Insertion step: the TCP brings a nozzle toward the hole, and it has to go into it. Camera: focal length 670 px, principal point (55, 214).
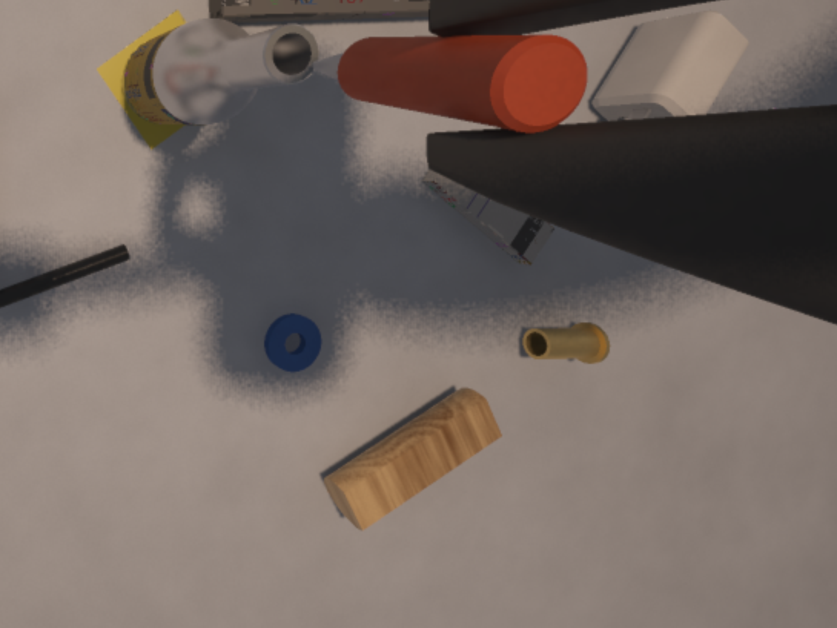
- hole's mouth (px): (291, 54)
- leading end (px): (315, 64)
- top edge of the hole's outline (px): (289, 33)
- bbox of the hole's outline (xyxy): [272, 32, 311, 75]

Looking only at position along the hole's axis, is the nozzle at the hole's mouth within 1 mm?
yes
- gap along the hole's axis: 0.3 mm
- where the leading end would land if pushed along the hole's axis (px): (315, 64)
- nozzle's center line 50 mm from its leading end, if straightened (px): (477, 38)
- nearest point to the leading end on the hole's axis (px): (292, 53)

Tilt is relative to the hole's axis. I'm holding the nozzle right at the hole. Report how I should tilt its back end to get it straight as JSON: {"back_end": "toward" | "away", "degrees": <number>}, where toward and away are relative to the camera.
{"back_end": "away", "degrees": 8}

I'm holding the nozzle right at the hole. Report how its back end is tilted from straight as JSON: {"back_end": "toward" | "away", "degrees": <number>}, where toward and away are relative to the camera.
{"back_end": "toward", "degrees": 8}

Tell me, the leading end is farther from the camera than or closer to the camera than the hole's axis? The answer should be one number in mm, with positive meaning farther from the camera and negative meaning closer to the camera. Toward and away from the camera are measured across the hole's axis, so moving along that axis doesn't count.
5.2

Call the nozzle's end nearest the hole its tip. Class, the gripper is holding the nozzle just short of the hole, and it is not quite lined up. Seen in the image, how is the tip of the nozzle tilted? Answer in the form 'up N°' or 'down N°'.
up 5°

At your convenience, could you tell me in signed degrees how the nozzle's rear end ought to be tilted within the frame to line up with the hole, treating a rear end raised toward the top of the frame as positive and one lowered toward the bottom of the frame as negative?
+5°
